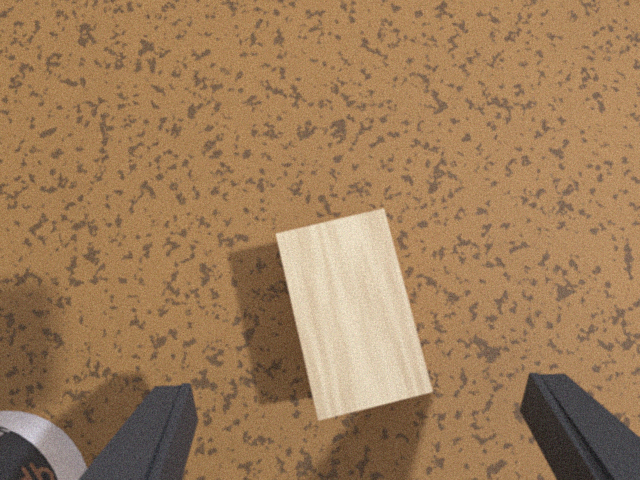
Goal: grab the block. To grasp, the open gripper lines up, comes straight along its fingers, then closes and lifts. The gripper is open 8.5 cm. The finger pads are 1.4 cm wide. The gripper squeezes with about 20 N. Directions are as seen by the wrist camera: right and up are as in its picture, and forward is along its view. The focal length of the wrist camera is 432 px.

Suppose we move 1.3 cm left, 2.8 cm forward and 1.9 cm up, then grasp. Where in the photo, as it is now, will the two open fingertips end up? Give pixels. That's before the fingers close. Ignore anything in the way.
(180, 311) and (442, 303)

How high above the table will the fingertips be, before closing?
1.4 cm

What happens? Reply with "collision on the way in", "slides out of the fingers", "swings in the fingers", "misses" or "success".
success

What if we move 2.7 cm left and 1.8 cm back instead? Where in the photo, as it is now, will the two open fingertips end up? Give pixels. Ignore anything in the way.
(47, 431) and (437, 419)

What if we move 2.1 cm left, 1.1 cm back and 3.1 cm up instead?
(91, 286) and (454, 275)
